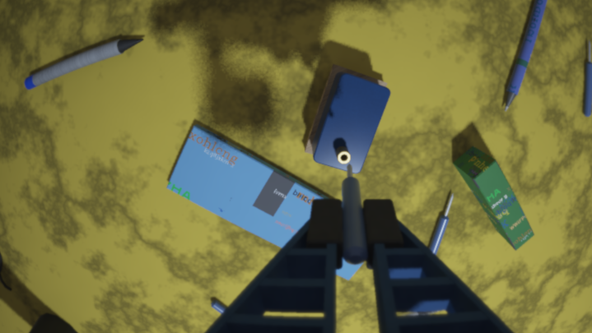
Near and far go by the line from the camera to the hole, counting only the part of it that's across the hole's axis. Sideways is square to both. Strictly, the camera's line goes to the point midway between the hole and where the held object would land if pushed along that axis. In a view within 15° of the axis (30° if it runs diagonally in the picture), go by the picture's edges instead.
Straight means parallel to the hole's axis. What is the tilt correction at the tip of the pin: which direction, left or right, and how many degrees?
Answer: Left, 8°
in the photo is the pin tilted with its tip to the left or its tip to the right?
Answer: right
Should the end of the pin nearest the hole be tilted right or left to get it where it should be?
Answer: left
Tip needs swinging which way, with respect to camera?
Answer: Away from the camera.
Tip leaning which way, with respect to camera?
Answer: Toward the camera.
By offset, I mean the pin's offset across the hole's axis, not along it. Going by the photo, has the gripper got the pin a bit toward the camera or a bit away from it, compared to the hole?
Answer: A bit toward the camera, 2.6 mm.
